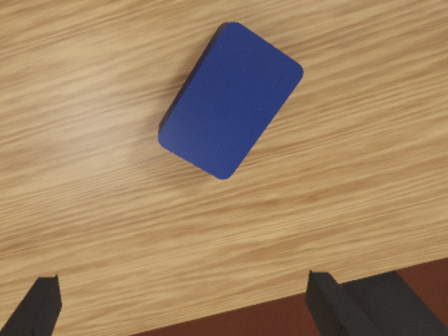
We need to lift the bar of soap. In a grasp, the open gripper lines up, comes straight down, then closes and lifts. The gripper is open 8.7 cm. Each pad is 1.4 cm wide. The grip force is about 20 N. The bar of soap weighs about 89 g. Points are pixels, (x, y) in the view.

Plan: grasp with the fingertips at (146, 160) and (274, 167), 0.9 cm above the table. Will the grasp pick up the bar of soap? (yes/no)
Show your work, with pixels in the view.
Way in: clear.
The fingers overlap it by 1.6 cm from their tips.
They only catch its edge, so the first finger pushes it aside.
Answer: no
